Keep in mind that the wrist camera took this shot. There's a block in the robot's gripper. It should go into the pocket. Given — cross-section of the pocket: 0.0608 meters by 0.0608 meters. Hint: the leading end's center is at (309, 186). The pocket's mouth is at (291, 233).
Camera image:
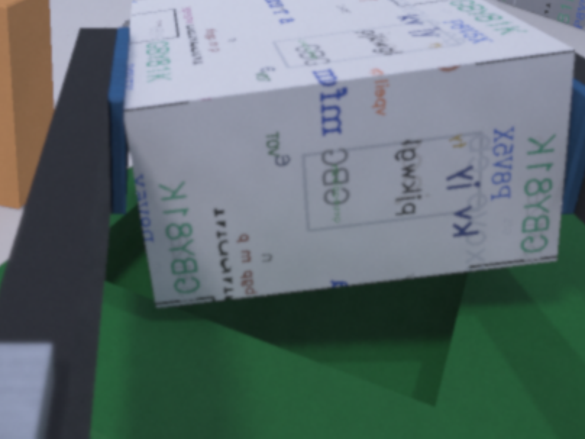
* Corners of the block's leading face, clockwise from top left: (153, 139), (412, 105), (556, 260), (156, 307)
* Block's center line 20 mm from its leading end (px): (303, 89)
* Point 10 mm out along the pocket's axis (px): (296, 186)
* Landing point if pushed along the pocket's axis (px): (305, 222)
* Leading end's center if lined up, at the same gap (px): (295, 196)
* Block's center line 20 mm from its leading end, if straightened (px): (320, 87)
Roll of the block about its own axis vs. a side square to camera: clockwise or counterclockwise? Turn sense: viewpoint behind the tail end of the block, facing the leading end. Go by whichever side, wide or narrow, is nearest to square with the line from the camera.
Counterclockwise
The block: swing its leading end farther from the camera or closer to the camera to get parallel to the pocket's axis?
Closer
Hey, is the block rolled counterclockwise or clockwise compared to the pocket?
Counterclockwise
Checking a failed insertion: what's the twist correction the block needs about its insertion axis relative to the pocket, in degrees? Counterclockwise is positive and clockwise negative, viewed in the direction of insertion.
-30°
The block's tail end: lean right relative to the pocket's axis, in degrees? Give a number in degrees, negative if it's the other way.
-8
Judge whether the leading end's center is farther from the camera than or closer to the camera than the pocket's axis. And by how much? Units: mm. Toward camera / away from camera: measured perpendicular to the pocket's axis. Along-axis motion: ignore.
5 mm farther
